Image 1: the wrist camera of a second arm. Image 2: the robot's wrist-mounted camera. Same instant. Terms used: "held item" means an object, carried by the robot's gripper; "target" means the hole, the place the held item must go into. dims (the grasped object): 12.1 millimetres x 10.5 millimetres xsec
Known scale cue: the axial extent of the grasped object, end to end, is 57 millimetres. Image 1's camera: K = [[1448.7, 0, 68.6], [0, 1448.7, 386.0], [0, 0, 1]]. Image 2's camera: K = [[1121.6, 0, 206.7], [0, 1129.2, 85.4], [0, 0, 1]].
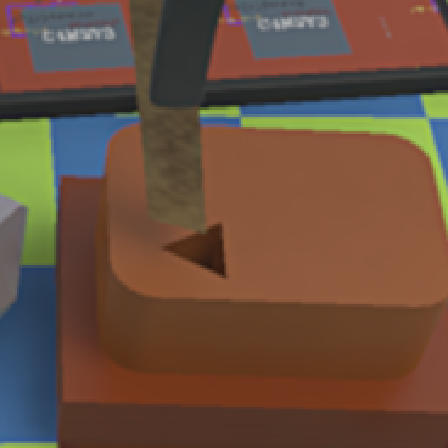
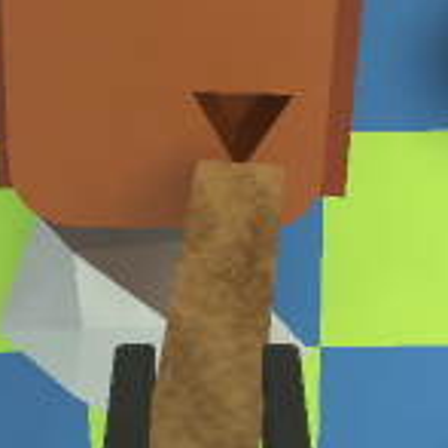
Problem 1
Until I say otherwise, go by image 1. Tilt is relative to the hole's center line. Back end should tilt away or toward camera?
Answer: toward

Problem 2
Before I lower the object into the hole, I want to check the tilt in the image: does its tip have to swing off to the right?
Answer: No

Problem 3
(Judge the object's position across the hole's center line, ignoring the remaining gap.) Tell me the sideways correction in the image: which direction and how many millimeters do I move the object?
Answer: Right, 4.8 mm
